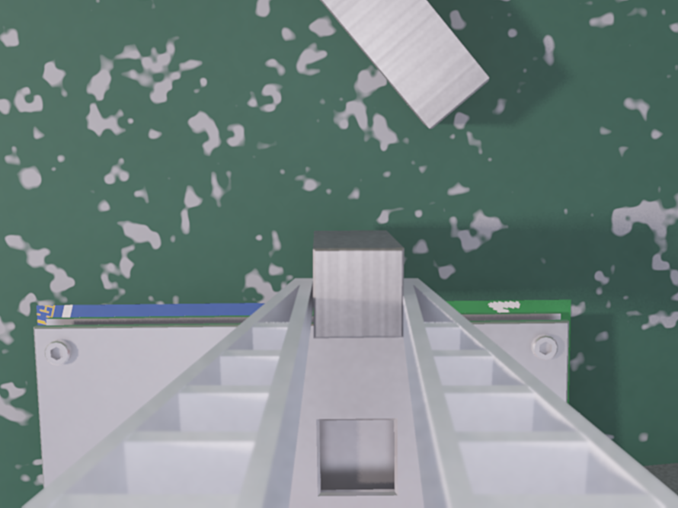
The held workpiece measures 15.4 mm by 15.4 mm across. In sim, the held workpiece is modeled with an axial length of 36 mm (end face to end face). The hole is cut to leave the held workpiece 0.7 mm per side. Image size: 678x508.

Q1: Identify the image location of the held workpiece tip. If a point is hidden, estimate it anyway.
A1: [350, 266]

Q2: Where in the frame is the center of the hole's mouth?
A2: [357, 457]

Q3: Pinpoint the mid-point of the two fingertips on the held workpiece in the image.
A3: [356, 290]

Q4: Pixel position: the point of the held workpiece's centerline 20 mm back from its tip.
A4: [354, 279]

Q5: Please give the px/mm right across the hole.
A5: 4.5

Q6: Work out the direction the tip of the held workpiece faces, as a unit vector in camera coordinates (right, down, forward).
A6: [-0.05, -0.09, 0.99]

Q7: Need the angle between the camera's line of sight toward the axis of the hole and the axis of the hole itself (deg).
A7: 23 degrees

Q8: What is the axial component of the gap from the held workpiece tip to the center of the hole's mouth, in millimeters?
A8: 2.1 mm

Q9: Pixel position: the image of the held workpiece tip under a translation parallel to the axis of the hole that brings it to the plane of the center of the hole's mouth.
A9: [350, 264]

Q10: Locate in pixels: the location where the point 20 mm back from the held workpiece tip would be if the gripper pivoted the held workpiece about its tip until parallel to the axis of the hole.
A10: [349, 283]

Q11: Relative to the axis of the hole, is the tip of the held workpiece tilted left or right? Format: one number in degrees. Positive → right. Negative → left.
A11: -3

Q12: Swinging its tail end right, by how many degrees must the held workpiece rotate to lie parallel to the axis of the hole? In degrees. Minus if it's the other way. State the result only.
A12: -3

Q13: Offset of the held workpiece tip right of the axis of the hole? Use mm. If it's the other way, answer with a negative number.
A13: -2.2

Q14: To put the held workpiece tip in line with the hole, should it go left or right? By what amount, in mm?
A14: right, 2.2 mm

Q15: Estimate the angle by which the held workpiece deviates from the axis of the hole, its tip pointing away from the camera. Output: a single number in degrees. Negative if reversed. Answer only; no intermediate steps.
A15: 2

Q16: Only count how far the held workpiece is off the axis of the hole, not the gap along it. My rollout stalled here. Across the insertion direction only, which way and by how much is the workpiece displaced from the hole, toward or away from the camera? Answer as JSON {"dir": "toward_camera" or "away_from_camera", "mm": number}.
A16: {"dir": "toward_camera", "mm": 43.6}

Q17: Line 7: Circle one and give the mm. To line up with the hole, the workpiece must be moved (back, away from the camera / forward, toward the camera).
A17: Back, away from the camera, 43.6 mm

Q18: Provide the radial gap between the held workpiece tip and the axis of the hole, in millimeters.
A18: 43.7 mm
